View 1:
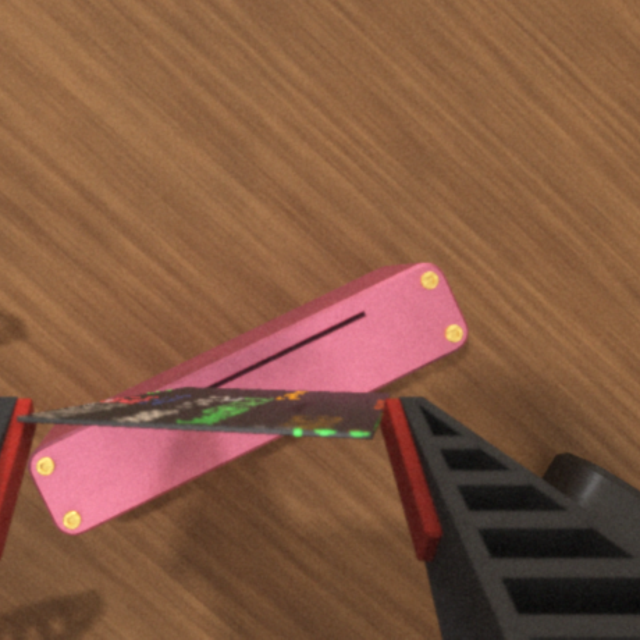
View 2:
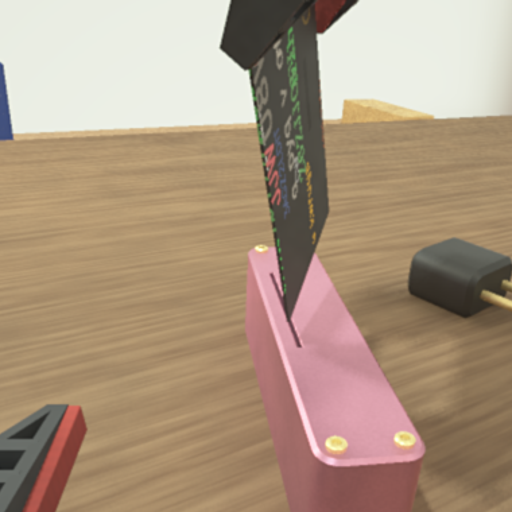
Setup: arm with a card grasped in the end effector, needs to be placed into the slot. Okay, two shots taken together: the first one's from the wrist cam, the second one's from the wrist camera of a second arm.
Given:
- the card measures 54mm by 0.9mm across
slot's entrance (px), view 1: (279, 354)
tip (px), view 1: (283, 391)
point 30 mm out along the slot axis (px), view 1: (300, 367)
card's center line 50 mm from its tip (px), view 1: (239, 407)
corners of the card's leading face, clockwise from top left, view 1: (190, 386), (384, 392), (384, 396), (190, 390)
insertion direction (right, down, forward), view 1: [-0.06, -0.03, 1.00]
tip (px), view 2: (309, 262)
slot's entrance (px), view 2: (284, 305)
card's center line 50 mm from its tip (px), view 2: (294, 116)
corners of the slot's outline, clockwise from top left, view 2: (269, 273), (273, 273), (302, 345), (297, 345)
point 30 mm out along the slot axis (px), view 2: (290, 220)
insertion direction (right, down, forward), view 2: [-0.08, 0.88, 0.47]
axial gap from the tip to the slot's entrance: 17.9 mm
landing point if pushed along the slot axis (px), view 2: (305, 312)
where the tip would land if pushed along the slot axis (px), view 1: (272, 382)

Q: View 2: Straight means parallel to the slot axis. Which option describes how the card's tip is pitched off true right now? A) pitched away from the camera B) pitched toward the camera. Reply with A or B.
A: A

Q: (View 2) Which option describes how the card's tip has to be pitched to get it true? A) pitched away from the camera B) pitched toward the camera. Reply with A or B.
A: B

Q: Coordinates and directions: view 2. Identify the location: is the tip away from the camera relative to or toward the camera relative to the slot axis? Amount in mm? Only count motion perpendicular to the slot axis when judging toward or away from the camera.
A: toward, 3.6 mm

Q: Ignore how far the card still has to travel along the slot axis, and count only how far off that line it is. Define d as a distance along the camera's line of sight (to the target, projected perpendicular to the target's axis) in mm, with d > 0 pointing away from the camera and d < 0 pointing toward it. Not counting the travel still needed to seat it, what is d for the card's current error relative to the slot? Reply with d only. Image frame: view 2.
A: -3.6

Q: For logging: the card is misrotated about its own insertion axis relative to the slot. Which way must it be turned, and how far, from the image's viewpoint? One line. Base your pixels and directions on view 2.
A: counterclockwise 26 degrees

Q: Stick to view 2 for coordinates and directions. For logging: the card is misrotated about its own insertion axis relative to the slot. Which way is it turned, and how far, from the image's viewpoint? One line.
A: clockwise 26 degrees

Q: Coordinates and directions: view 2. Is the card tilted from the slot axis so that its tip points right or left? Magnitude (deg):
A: right, 9°

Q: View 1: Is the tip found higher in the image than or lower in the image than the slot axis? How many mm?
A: lower, 7.8 mm

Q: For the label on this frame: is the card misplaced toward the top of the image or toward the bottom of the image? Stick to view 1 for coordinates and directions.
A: Bottom

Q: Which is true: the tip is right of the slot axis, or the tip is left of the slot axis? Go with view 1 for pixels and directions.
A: left
